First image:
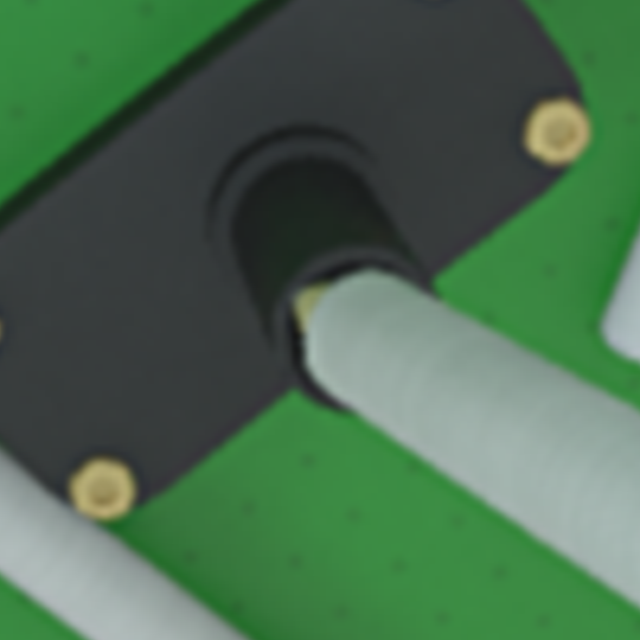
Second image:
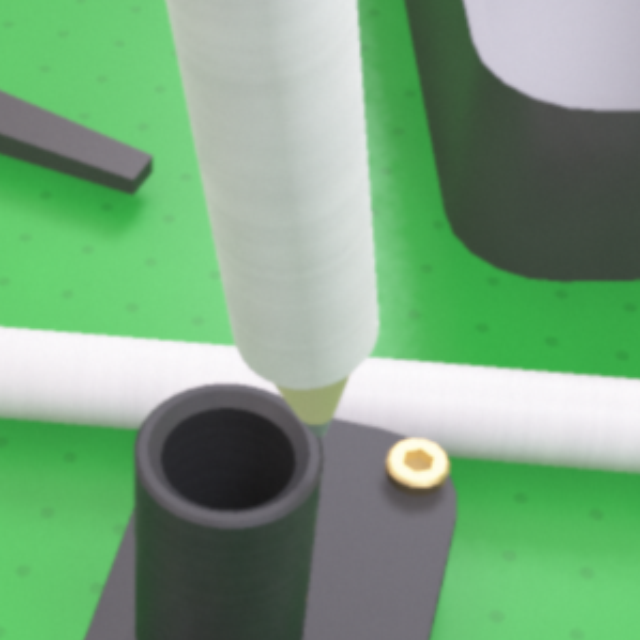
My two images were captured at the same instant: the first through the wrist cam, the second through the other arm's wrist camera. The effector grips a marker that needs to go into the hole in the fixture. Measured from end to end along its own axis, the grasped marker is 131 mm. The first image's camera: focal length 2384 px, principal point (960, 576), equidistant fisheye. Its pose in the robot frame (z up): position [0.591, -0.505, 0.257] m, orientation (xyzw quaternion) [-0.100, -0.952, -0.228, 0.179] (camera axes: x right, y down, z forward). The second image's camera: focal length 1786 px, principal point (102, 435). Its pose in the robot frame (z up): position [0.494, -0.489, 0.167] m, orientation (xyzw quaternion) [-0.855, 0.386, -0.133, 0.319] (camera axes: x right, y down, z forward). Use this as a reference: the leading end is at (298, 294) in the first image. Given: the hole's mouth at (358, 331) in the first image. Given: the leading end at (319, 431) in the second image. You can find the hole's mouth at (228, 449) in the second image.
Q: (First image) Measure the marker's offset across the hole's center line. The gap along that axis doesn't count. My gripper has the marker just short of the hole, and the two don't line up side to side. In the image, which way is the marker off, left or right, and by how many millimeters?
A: Left, 3.4 mm

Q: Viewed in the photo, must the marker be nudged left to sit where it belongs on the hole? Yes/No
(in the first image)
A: No

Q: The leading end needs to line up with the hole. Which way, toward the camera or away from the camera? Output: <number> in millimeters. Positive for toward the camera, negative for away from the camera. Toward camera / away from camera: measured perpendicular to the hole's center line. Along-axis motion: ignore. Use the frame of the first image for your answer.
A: -6.6

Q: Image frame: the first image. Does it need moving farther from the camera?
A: Yes.

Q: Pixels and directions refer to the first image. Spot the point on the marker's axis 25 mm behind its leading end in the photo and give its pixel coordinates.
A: (409, 363)

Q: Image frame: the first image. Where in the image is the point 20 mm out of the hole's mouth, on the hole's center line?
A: (397, 405)

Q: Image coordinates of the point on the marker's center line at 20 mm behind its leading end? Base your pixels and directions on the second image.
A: (301, 298)

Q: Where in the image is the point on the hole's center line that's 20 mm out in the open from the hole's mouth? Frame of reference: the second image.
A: (237, 282)

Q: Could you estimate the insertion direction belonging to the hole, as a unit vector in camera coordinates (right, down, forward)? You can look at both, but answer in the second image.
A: [0.02, 0.65, 0.76]

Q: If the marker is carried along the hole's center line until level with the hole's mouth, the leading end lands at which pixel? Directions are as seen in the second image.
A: (317, 450)

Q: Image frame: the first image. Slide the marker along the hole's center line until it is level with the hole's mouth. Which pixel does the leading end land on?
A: (294, 286)

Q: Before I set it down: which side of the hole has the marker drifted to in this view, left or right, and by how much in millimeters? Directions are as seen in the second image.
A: Right, 7.5 millimeters

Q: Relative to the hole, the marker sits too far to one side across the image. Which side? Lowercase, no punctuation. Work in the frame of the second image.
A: right
